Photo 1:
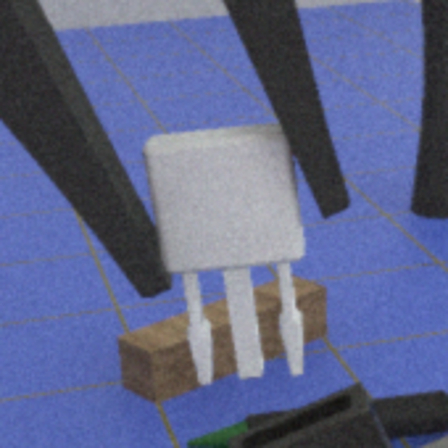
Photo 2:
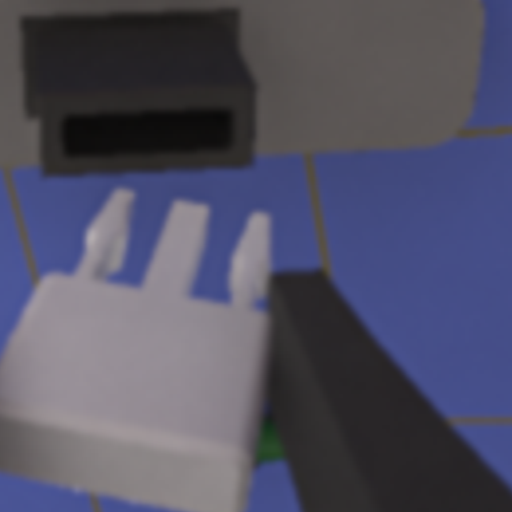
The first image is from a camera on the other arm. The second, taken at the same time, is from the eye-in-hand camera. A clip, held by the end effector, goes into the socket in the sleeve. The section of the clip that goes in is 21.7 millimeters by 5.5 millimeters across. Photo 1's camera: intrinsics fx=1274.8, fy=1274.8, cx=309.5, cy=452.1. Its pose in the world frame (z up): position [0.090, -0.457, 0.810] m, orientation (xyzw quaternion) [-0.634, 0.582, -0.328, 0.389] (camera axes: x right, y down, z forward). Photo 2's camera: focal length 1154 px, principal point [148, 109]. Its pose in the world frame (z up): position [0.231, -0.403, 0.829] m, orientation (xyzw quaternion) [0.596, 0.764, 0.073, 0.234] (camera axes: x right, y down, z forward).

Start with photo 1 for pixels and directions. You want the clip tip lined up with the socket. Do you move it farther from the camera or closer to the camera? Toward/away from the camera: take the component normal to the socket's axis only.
closer
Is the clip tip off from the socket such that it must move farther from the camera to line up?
no
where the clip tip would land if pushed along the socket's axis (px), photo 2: [180, 184]
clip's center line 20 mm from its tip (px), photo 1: [237, 275]
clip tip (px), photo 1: [251, 373]
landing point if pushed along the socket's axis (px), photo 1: [273, 413]
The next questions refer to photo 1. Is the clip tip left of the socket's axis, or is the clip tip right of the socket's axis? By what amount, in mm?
3.0 mm left
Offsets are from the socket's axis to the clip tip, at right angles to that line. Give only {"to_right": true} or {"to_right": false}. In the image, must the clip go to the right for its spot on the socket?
{"to_right": true}
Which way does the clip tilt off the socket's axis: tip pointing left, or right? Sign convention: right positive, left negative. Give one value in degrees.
-17
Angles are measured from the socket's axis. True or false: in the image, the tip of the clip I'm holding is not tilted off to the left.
False
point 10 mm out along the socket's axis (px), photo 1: [273, 380]
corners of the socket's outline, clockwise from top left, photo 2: [61, 114], [235, 107], [233, 150], [62, 159]
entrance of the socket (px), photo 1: [295, 423]
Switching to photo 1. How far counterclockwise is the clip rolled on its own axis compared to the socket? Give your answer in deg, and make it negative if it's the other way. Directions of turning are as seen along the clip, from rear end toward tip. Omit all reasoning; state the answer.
-5
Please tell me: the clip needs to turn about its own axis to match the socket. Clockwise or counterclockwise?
counterclockwise
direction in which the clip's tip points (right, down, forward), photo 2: [0.20, -0.38, 0.90]
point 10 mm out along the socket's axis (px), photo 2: [157, 167]
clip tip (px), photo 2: [190, 220]
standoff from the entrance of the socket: 9.7 mm
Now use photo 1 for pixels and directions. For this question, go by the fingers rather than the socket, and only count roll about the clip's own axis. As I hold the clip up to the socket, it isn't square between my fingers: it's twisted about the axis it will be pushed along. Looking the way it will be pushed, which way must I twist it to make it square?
Counterclockwise
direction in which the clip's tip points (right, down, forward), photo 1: [0.11, 0.86, 0.50]
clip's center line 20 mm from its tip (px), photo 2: [160, 306]
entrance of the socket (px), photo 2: [148, 133]
